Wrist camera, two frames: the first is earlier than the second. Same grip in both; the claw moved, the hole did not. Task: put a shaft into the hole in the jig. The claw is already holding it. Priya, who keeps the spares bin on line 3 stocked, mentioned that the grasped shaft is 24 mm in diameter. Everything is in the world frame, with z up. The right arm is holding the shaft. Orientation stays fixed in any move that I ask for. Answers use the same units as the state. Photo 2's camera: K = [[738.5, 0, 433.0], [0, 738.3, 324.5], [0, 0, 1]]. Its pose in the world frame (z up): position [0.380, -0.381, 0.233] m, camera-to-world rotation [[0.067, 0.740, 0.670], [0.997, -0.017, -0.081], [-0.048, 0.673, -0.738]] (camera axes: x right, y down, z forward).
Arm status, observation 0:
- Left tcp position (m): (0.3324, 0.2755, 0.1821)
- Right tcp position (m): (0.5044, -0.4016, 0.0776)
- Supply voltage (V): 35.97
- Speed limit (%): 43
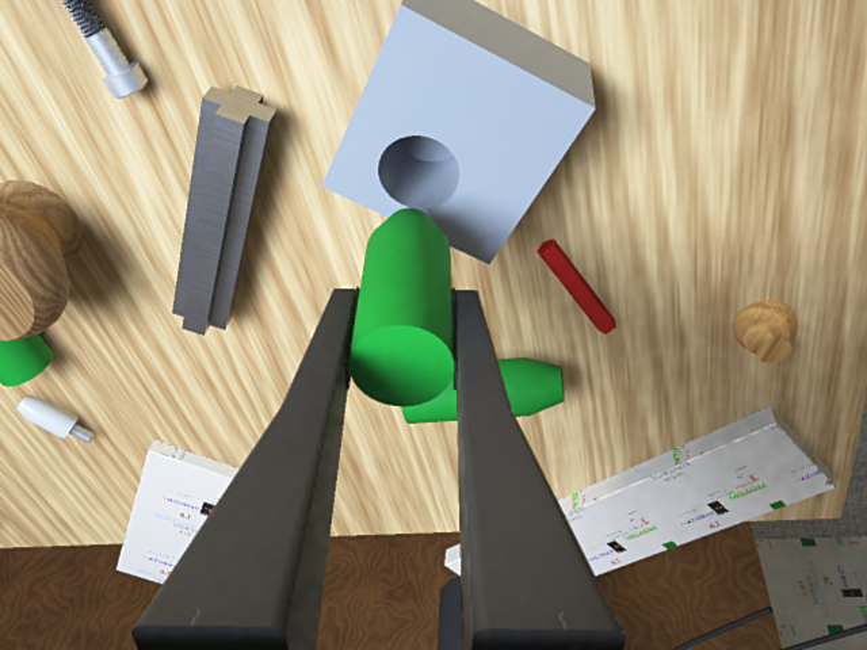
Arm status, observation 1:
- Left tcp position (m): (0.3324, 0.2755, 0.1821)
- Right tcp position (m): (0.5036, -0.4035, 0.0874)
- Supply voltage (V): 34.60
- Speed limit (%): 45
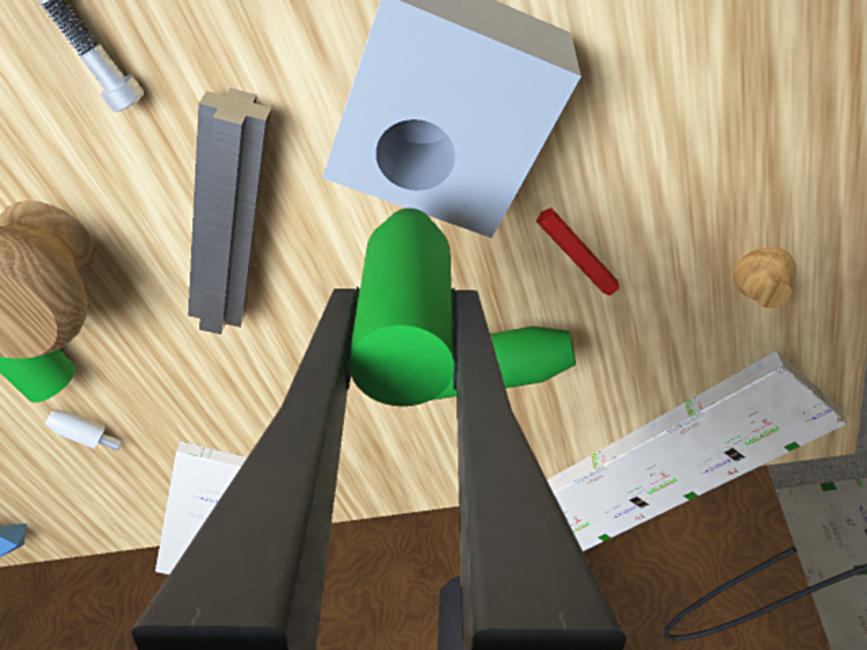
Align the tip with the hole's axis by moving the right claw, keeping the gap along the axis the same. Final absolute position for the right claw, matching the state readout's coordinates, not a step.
(0.4904, -0.4021, 0.0874)
